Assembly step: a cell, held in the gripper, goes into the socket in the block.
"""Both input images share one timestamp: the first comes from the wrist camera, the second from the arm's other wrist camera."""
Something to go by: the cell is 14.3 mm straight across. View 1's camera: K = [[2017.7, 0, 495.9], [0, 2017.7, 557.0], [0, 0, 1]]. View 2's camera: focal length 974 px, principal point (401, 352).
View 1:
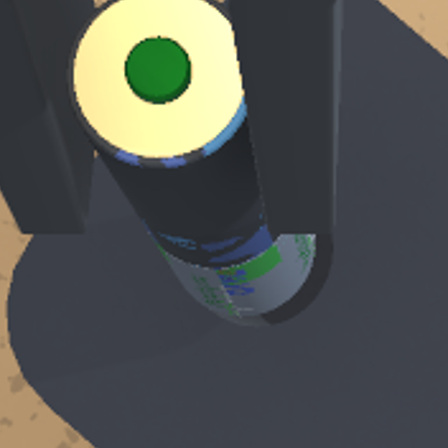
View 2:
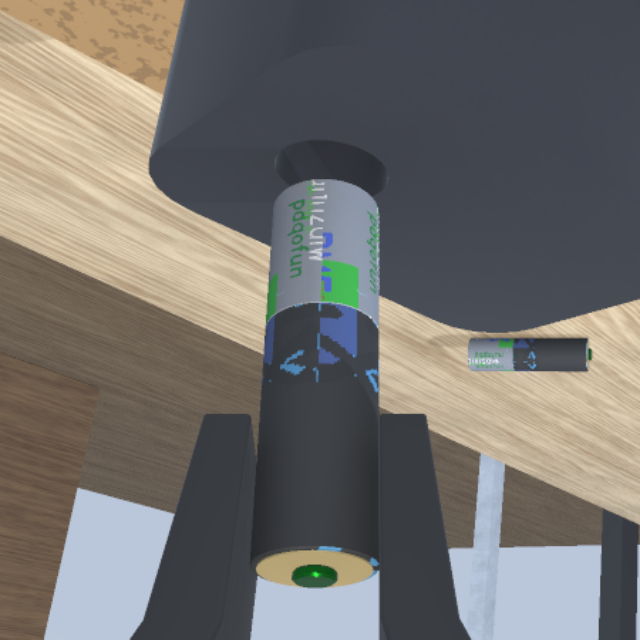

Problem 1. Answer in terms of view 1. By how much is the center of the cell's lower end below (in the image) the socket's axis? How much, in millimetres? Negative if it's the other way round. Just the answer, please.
+0.3
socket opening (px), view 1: (256, 248)
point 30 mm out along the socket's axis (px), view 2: (301, 377)
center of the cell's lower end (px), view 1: (243, 246)
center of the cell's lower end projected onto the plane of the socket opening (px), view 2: (331, 173)
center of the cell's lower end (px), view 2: (326, 211)
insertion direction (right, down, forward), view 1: [0.11, -0.07, 0.99]
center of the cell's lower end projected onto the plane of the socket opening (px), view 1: (257, 251)
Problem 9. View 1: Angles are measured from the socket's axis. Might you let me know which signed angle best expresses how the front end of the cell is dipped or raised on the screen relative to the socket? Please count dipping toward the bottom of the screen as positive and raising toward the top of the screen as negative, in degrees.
+10°
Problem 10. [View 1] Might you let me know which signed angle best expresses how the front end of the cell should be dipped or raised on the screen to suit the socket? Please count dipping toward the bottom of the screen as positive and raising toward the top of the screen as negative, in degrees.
-10°
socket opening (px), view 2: (331, 172)
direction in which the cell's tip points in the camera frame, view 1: [0.00, 0.11, 0.99]
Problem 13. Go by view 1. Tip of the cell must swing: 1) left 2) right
2
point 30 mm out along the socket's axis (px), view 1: (177, 219)
